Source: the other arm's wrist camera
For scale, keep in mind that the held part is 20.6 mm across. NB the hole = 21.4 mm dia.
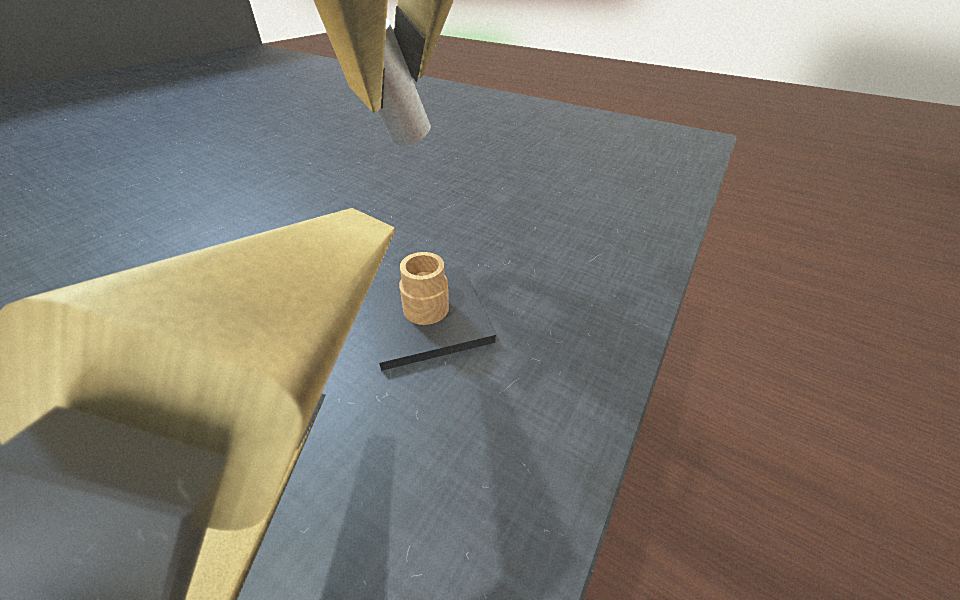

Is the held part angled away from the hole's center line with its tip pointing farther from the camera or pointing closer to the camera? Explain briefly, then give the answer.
If it were straight, the held part would be seen about 71° from end-on
It's seen about 61° from end-on
Its back end leans 71 - 61 = 10° closer to the camera, so its tip points farther from the camera
=> farther
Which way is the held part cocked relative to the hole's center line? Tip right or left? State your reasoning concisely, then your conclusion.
Tip at (411, 132)
20 mm back along its center line: (393, 93)
If it were straight, that would be at (407, 87)
The difference has a component of 13.8 px left
At about 2.21 px/mm, that's 13.8 / 2.21 = 6.2 mm
Its back end leans asin(6.2 / 20) = 18° that way, so its tip points right
=> right
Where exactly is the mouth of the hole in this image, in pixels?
(422, 265)
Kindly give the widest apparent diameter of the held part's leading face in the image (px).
41
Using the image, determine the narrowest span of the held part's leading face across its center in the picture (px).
22
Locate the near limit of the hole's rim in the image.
(423, 275)
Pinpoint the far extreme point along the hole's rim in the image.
(421, 255)
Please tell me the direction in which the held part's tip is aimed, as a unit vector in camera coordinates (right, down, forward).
[0.26, 0.54, 0.80]
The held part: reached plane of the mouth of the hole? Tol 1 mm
no
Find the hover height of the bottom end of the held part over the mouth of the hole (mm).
83.1
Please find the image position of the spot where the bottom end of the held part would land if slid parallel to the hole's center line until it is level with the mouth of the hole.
(423, 264)
